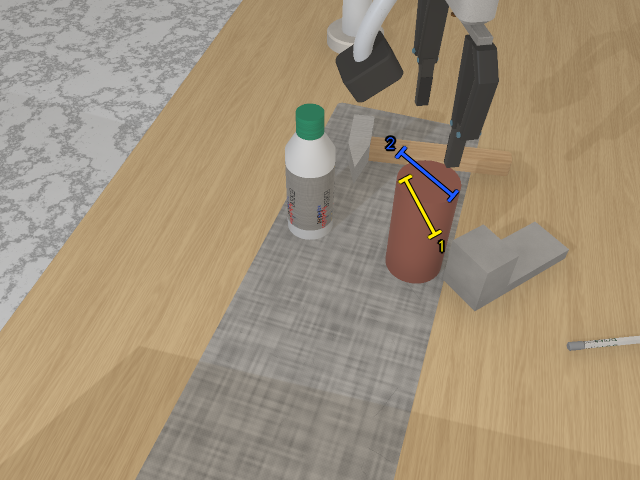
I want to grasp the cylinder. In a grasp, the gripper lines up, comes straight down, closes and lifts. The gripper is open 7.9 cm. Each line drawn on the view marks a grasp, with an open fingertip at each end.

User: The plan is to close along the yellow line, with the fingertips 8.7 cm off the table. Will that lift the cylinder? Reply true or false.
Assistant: true

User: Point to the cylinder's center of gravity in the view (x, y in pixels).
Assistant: (420, 224)
